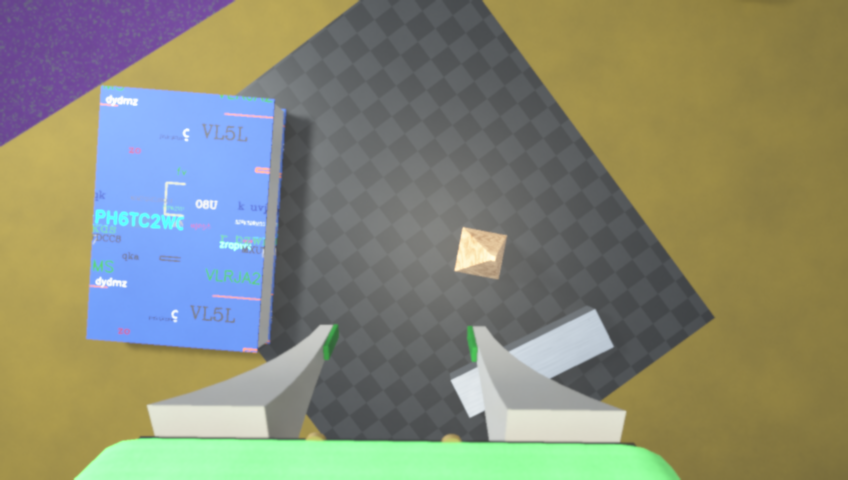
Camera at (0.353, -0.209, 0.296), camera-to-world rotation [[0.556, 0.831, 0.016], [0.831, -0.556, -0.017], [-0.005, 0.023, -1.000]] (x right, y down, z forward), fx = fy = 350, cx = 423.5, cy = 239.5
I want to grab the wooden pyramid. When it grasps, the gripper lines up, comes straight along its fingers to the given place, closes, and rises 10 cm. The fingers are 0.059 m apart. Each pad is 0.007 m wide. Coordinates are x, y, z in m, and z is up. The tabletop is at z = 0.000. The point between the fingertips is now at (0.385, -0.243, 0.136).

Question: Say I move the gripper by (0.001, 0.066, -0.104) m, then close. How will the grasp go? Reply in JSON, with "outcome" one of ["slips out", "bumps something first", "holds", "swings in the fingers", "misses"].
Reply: {"outcome": "holds"}
